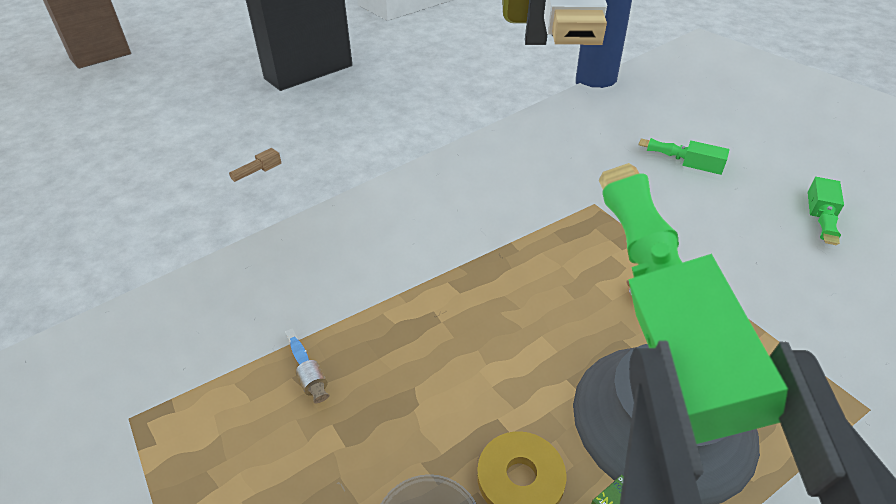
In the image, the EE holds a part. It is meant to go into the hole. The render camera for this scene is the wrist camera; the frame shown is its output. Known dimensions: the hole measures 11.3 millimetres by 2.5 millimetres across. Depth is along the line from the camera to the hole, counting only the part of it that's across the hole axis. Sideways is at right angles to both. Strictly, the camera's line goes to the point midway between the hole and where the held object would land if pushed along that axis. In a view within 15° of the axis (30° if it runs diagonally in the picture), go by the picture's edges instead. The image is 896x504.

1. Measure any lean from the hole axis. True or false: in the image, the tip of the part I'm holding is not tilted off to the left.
False
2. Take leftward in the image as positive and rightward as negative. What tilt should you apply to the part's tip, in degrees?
-7°
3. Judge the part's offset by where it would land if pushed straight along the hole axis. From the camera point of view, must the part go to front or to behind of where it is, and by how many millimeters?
To front, 5.1 mm
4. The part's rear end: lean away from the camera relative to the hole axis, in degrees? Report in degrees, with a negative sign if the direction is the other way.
3
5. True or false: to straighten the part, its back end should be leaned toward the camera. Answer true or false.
true
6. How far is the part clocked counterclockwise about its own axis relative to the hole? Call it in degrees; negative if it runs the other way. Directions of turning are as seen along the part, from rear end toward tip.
20
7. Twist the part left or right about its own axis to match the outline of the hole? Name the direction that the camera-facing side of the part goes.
right
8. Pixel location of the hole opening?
(580, 33)
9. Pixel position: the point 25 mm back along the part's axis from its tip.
(646, 233)
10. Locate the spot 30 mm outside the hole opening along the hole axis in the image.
(593, 80)
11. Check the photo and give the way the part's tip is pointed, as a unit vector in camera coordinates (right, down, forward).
[-0.12, -0.74, 0.66]
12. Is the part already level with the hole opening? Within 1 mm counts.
no
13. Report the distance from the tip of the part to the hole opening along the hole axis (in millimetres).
68.0
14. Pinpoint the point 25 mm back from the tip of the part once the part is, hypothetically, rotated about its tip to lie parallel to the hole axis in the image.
(633, 234)
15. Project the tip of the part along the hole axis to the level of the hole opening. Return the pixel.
(583, 46)
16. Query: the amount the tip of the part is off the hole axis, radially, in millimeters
5.1
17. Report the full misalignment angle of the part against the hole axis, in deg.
8
